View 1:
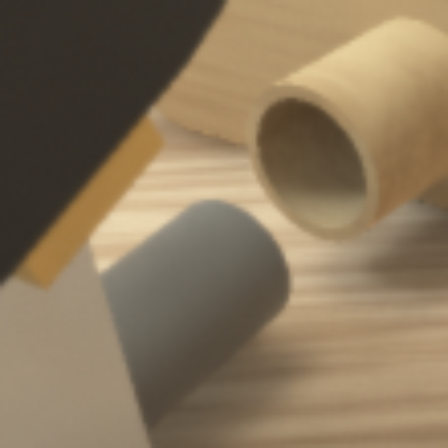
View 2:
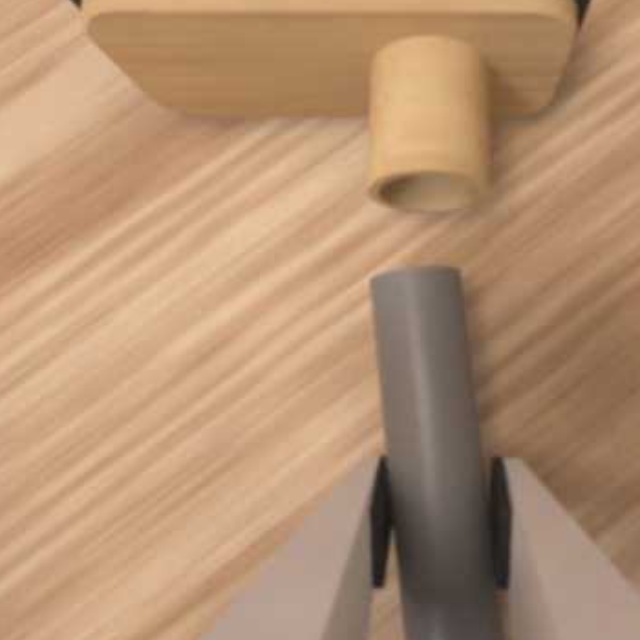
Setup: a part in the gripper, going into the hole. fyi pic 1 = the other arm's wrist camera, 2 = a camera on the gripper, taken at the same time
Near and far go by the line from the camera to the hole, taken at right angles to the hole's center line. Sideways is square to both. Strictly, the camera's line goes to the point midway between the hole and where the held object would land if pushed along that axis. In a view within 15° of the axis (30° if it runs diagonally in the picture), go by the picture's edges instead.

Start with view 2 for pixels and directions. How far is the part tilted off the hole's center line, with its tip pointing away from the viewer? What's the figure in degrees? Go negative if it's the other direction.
0
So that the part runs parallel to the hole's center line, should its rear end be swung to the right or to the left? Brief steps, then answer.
Tip at (415, 276)
50 mm back along its center line: (444, 546)
If it were straight, that would be at (411, 549)
The difference has a component of 33.3 px to the right
At about 5.54 px/mm, that's 33.3 / 5.54 = 6.0 mm
Its rear end leans asin(6.0 / 50) = 7° that way, so its tip points to the left
So: Left
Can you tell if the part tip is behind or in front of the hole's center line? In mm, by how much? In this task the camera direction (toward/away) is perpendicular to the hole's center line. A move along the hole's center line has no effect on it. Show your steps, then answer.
View 2: tip at (415, 276), hole at (429, 194)
View 1: tip at (232, 262), hole at (310, 164)
Let g be the gap along the axis, d the offset away from view 2's camera, and s the offset to the right in view 2
s ≈ -2.4 mm
In view 2 it looks 15.6 mm out along the axis: 0.94 g + 0.35 d = 15.6
In view 1 it looks 5.2 mm across the axis (down is positive): 0.77 d + 0.63 s = 5.2
Solving: g = 13.4 mm, d = 8.7 mm
So: Behind, 8.7 mm
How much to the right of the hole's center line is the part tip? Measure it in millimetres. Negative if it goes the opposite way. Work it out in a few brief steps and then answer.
Tip at (415, 276), hole at (429, 194)
Gap along the axis ≈ 13.4 mm
Pushed straight in, it lands at (416, 209)
Its miss has a component of 12.7 px to the left
Scale that way ≈ 5.3 px/mm
Offset = 12.7 / 5.3 = 2.4 mm
So: -2.4
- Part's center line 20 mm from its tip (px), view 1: (133, 343)
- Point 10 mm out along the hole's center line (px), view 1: (258, 196)
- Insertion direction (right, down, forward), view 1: [0.59, -0.44, 0.68]
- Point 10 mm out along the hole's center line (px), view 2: (428, 248)
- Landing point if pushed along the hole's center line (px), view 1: (301, 216)
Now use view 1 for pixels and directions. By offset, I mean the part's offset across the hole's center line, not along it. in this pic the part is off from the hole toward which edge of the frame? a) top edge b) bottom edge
b
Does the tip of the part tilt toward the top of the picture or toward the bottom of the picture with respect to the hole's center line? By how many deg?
Up, 5°
